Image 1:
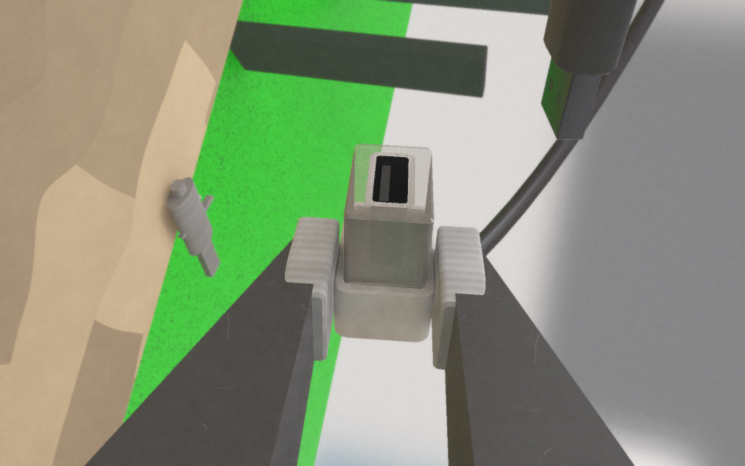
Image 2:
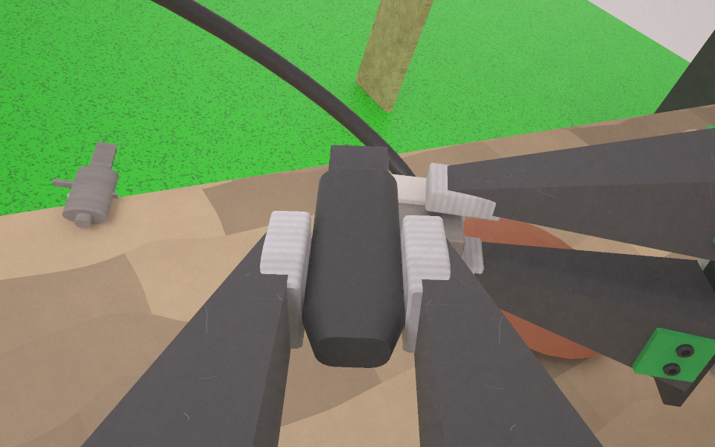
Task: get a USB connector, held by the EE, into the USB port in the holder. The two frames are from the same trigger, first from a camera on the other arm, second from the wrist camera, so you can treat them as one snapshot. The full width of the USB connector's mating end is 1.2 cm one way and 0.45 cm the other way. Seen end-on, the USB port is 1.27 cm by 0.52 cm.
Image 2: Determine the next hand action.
Tilt the USB connector's tail end 2.2° to the left, pivoting on its leading end. Roll it 4.0° clockwise, as seen from its tail end. Move the USB connector 14 mm to the right and 30 mm further from the camera. Then slide it straight in.
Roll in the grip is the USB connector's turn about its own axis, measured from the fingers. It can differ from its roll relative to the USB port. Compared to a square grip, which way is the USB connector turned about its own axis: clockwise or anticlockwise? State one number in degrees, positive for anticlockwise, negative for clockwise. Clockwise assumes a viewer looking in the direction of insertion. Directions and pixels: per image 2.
0.0
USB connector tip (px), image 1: (560, 121)
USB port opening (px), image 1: (391, 178)
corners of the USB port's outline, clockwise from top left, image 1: (376, 155), (408, 157), (407, 204), (371, 201)
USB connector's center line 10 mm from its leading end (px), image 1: (574, 67)
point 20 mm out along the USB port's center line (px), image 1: (399, 50)
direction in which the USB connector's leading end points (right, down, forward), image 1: [-0.02, 0.75, 0.66]
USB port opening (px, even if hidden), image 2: (420, 256)
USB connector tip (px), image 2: (359, 154)
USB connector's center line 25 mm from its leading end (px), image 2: (356, 229)
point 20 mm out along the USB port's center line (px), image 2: (422, 317)
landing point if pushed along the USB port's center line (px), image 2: (359, 149)
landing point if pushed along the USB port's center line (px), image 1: (558, 131)
